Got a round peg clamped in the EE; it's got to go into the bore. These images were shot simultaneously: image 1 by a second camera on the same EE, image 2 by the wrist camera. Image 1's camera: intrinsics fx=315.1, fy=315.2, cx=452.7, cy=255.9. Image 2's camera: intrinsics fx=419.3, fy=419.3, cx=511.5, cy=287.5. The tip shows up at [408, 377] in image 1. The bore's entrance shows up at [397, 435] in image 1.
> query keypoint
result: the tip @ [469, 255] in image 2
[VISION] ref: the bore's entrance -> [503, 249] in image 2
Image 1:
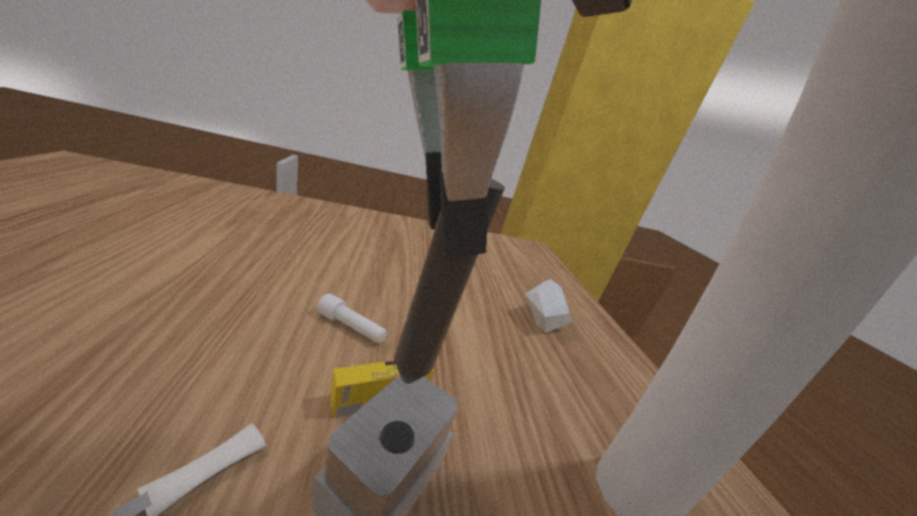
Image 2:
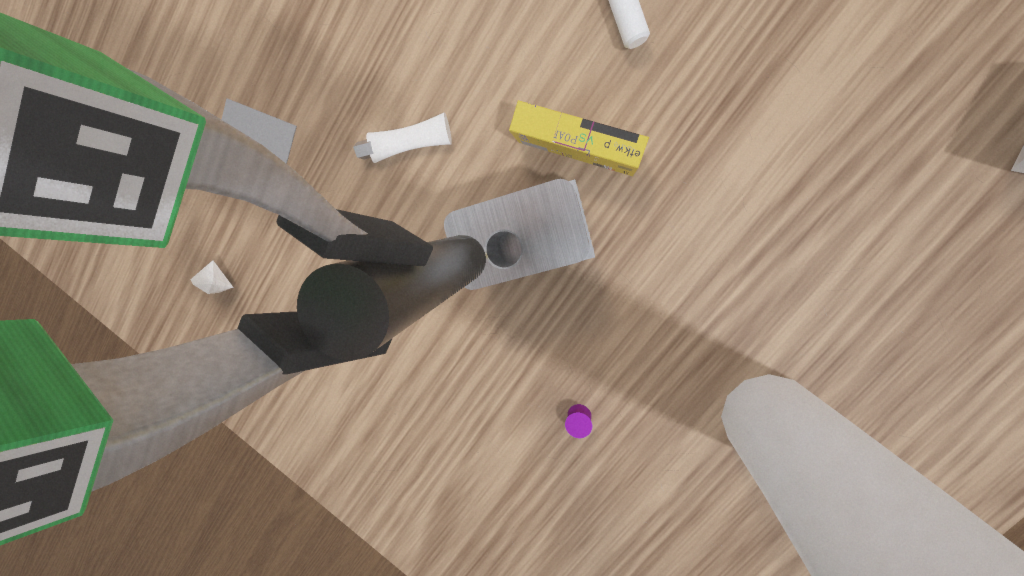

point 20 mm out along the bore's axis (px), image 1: [403, 413]
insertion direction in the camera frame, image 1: [-0.24, 0.88, 0.41]
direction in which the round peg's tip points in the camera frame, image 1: [-0.31, 0.85, 0.42]
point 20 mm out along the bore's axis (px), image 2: [495, 250]
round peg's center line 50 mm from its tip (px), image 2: [435, 271]
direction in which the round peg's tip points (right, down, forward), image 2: [0.15, -0.18, 0.97]
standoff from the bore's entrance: 53.9 mm
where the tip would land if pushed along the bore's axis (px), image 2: [495, 251]
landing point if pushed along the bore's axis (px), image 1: [392, 440]

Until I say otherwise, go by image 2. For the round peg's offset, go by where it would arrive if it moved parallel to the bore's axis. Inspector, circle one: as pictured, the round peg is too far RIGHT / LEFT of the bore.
Left

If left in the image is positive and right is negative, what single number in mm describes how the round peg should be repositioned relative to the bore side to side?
-5.0 mm

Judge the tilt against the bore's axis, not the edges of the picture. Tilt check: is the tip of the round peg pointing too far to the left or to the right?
left

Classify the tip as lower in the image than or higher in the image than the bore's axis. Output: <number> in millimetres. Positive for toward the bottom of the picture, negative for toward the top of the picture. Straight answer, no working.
+1.1

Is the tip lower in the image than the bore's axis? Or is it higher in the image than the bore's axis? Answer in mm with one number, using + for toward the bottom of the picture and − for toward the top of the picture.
+1.1

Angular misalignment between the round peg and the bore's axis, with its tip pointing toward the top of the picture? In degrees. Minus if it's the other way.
+3
